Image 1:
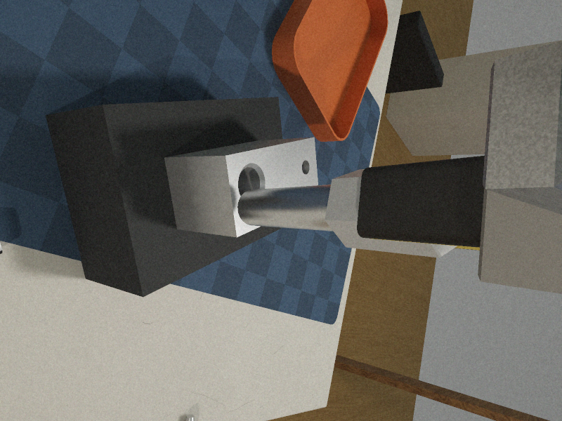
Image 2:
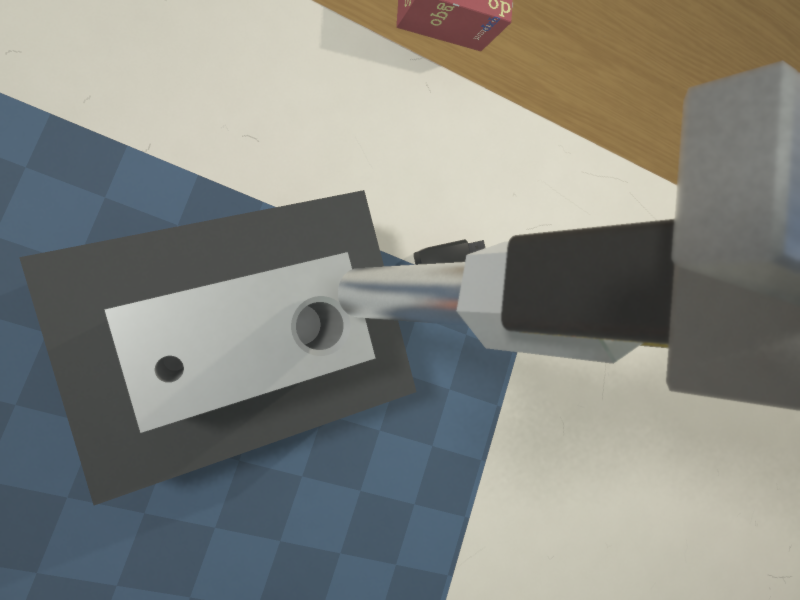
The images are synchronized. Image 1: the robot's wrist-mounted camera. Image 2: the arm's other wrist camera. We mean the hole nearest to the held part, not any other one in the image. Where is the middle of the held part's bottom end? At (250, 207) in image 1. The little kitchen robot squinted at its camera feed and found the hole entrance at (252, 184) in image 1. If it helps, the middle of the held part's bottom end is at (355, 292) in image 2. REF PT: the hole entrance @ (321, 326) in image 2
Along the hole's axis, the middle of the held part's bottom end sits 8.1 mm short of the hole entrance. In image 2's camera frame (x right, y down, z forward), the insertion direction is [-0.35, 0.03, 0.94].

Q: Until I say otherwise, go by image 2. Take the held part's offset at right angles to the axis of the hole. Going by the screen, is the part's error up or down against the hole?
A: The error is up on the screen.
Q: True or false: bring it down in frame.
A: True
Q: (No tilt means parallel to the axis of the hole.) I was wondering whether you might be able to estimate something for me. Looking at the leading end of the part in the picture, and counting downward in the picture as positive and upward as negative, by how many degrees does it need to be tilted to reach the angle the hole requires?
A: +3°
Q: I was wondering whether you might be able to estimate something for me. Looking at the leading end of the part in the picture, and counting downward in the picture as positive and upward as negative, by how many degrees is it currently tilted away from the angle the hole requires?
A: -3°
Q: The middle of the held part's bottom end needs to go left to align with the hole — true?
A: yes
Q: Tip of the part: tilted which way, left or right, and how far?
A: 17° to the left
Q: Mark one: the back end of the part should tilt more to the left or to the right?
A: left
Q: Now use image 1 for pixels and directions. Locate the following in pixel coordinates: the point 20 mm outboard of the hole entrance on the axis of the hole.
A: (286, 185)
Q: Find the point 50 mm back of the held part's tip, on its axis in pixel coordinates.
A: (328, 207)
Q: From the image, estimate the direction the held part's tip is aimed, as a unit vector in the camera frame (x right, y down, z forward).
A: [-0.61, -0.02, 0.79]
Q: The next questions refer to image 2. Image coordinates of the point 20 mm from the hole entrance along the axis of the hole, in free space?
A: (335, 326)
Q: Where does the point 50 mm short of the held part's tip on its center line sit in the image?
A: (461, 293)
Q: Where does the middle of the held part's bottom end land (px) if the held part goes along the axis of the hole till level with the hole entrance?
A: (349, 293)
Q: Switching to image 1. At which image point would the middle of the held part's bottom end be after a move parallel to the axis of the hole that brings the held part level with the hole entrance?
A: (237, 206)
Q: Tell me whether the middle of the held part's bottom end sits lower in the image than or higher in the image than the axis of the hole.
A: lower
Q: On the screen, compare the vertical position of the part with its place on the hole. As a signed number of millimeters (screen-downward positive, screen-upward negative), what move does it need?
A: -11.0 mm
